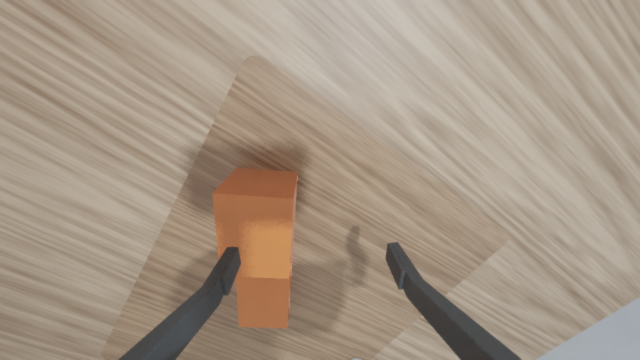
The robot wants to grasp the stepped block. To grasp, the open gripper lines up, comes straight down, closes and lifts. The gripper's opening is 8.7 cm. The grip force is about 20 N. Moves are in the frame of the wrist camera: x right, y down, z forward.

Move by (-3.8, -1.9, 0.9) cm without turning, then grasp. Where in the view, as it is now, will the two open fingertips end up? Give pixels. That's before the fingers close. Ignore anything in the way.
(184, 219) and (322, 216)

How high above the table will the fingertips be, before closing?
4.2 cm

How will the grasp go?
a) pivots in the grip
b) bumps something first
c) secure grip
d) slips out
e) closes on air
c
